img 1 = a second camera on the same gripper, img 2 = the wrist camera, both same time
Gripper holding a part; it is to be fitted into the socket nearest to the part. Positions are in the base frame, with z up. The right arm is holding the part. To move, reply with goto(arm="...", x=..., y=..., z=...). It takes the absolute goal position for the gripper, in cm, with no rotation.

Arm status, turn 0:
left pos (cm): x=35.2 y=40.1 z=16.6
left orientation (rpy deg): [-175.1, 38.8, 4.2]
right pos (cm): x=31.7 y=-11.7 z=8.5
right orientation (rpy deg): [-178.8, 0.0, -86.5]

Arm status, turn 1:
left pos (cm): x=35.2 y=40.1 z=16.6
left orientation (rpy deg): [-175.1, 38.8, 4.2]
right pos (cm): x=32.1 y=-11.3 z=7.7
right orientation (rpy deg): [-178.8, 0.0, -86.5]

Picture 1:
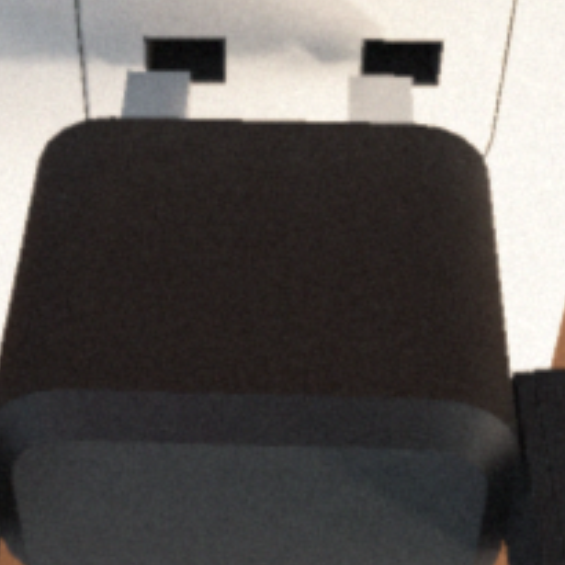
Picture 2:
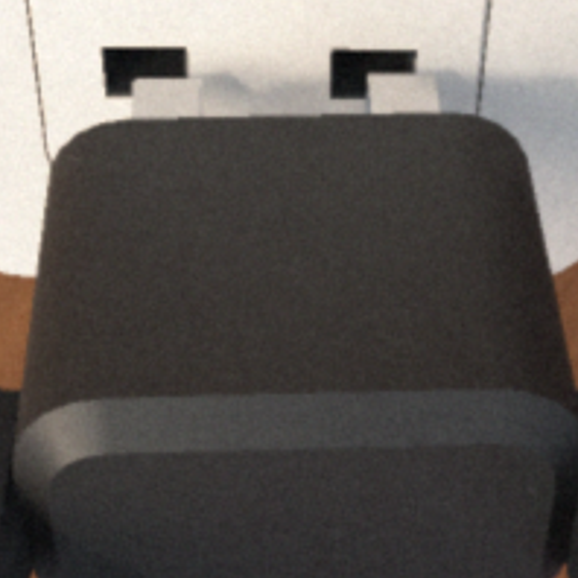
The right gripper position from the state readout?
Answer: x=32.1 y=-11.3 z=7.7
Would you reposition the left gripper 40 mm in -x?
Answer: goto(arm="left", x=31.2, y=40.1, z=16.6)
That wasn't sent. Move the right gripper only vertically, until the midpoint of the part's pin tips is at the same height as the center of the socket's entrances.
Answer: goto(arm="right", x=32.1, y=-11.3, z=7.4)
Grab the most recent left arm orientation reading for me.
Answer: [-175.1, 38.8, 4.2]
